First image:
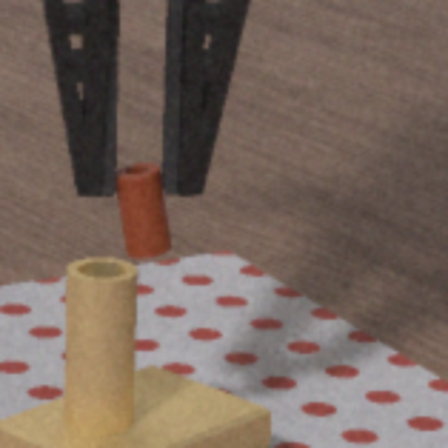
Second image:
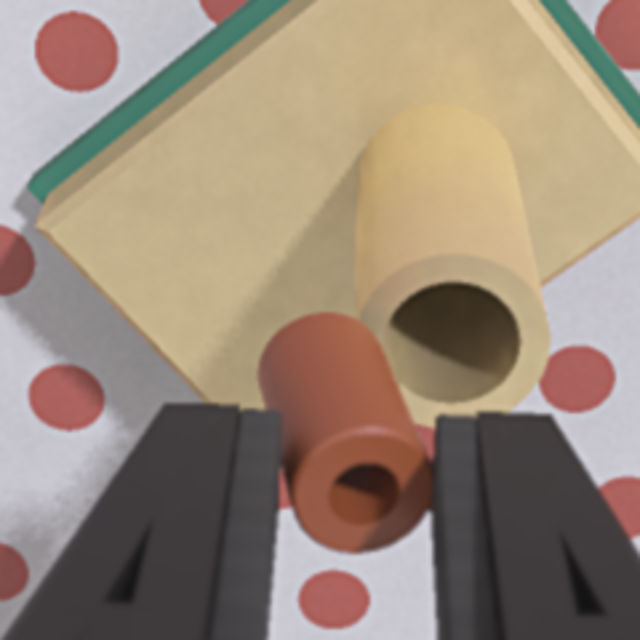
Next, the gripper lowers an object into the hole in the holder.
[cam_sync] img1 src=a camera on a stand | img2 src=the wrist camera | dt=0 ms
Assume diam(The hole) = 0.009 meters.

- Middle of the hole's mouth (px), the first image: (102, 269)
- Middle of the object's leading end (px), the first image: (149, 250)
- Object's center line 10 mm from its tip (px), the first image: (140, 197)
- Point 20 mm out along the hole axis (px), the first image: (104, 160)
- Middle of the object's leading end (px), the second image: (321, 370)
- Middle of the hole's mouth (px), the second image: (452, 343)
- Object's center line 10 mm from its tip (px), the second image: (349, 449)
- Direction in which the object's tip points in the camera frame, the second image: [-0.19, -0.40, 0.90]
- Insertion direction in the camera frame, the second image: [0.00, -0.41, 0.91]
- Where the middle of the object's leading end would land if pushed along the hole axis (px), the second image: (323, 345)
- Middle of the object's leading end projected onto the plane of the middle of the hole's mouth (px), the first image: (148, 268)

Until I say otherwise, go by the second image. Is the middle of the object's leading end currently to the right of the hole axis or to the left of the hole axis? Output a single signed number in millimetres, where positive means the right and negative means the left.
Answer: -8.4

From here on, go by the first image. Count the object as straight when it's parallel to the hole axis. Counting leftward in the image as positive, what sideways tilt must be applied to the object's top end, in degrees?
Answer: -11°
